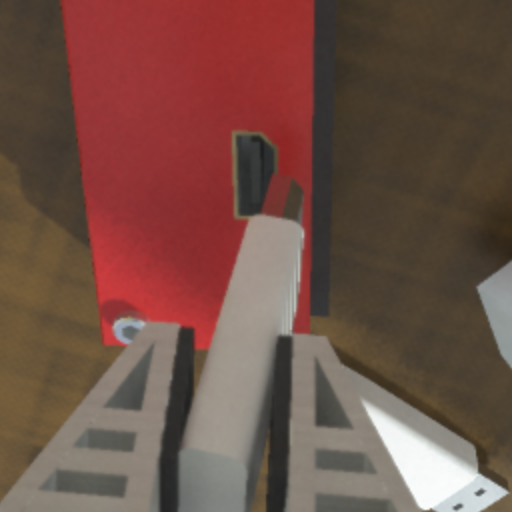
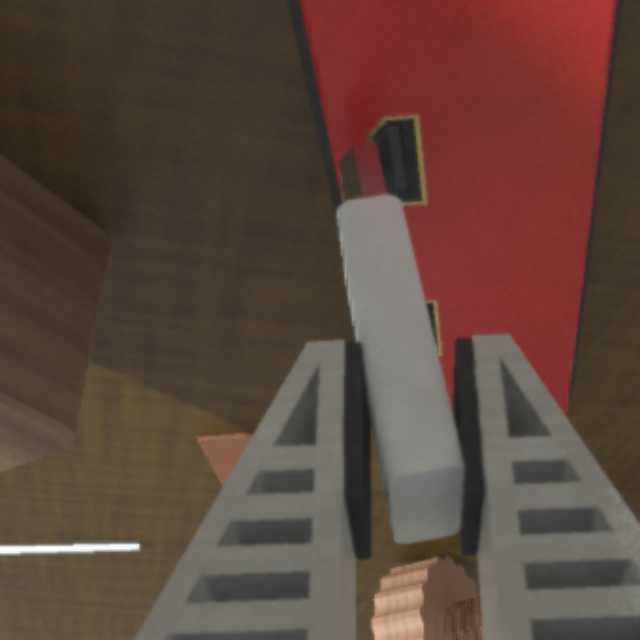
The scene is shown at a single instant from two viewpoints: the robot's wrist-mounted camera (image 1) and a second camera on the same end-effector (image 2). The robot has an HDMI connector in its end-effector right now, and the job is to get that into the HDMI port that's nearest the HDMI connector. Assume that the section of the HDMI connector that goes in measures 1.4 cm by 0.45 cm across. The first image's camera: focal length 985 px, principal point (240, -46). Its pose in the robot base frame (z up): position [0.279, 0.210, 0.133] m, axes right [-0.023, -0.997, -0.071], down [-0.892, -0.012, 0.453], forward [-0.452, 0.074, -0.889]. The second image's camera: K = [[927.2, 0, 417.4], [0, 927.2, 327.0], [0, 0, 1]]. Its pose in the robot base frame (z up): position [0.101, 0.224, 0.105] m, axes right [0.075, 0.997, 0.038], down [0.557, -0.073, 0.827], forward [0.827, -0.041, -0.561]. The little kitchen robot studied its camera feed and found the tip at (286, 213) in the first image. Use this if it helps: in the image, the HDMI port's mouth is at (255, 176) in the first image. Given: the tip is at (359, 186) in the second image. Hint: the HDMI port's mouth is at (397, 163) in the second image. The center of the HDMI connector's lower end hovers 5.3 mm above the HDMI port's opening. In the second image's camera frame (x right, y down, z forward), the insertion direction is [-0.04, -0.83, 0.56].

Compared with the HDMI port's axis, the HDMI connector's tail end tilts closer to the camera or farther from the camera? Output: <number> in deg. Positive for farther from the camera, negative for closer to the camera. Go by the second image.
-1
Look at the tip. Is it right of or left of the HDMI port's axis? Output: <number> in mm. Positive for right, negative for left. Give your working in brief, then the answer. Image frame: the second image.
Tip at (359, 186), HDMI port at (397, 163)
Gap along the axis ≈ 5.3 mm
Pushed straight in, it lands at (359, 154)
Its miss has a component of 37.6 px left
Scale that way ≈ 7.96 px/mm
Offset = 37.6 / 7.96 = 4.7 mm
So: -4.7
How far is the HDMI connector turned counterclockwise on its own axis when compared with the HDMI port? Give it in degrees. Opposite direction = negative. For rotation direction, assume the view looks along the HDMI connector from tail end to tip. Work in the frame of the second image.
-4
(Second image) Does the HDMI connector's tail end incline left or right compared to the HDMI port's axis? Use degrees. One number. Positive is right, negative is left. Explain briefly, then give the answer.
Tip at (359, 186)
30 mm back along its center line: (403, 393)
If it were straight, that would be at (360, 401)
The difference has a component of 43.1 px right
At about 9.67 px/mm, that's 43.1 / 9.67 = 4.5 mm
Its tail end leans asin(4.5 / 30) = 9° that way, so its tip points left
So: 9
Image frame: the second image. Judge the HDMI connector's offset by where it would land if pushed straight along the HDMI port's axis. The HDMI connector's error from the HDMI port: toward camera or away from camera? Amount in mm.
Toward camera, 1.6 mm.
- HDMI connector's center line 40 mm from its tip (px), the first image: (217, 475)
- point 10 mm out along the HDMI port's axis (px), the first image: (251, 225)
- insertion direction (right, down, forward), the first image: [0.07, -0.45, 0.89]
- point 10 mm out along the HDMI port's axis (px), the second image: (399, 223)
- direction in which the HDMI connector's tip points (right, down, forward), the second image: [-0.19, -0.80, 0.57]
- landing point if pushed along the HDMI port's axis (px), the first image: (287, 188)
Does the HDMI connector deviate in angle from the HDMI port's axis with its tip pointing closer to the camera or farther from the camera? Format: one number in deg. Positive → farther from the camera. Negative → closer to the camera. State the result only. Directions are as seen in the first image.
-1
